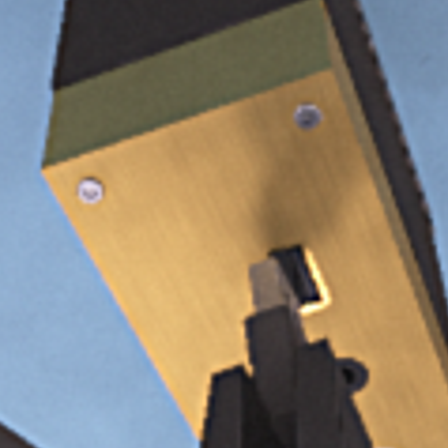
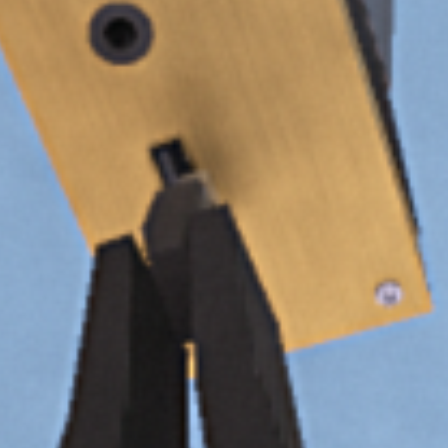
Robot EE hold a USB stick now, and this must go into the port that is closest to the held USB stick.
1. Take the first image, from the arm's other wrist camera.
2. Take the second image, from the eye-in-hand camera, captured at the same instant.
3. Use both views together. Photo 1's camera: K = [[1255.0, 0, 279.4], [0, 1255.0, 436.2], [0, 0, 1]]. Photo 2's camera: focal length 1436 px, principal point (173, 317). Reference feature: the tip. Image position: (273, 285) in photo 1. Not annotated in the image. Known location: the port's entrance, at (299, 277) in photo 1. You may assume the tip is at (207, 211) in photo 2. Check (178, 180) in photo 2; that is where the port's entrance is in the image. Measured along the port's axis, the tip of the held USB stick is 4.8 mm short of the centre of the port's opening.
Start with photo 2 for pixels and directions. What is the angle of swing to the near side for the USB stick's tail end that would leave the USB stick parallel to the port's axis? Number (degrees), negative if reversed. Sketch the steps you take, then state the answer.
Tip at (207, 211)
20 mm back along its center line: (191, 265)
If it were straight, that would be at (204, 285)
The difference has a component of 18.6 px to the near side
At about 6.76 px/mm, that's 18.6 / 6.76 = 2.8 mm
Its tail end leans asin(2.8 / 20) = 8° that way, so its tip points to the far side
Final answer: -8

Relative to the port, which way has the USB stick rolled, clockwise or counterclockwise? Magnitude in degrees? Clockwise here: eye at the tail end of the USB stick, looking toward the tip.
Counterclockwise, 1°

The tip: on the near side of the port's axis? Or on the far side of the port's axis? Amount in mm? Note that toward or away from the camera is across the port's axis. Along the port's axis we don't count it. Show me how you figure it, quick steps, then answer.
Photo 2: tip at (207, 211), port at (178, 180)
Photo 1: tip at (273, 285), port at (299, 277)
Let g be the gap along the axis, d the offset away from photo 2's camera, and s the offset to the right in photo 2
s ≈ 4.3 mm
In photo 2 it looks 4.0 mm out along the axis: 0.45 g + 0.89 d - 0.02 s = 4.0
In photo 1 it looks 0.8 mm out along the axis: 0.61 g - 0.79 d - 0.1 s = 0.8
Solving: g = 4.8 mm, d = 2.2 mm
Final answer: Far side, 2.2 mm

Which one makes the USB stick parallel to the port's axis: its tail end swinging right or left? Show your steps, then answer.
Tip at (207, 211)
20 mm back along its center line: (191, 265)
If it were straight, that would be at (204, 285)
The difference has a component of 13.9 px left
At about 7.78 px/mm, that's 13.9 / 7.78 = 1.8 mm
Its tail end leans asin(1.8 / 20) = 5° that way, so its tip points right
Final answer: Right

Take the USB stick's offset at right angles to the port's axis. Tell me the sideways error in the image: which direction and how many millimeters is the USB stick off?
Right, 4.3 mm

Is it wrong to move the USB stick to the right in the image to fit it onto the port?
Yes
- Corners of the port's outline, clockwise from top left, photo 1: (271, 253), (300, 244), (325, 301), (297, 310)
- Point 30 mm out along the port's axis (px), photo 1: (310, 406)
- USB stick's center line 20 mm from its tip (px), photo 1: (290, 383)
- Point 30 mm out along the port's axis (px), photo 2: (170, 290)
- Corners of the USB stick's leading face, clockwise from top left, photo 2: (177, 177), (208, 167), (236, 245), (206, 254)
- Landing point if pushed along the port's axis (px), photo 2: (207, 195)
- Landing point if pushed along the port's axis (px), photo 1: (272, 266)

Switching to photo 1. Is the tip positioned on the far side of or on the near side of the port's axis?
Near side

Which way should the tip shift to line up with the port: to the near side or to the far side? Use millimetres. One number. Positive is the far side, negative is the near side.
2.7

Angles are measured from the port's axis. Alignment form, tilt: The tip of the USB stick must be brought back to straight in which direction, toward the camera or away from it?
The tip must be brought back 8° away from the camera.
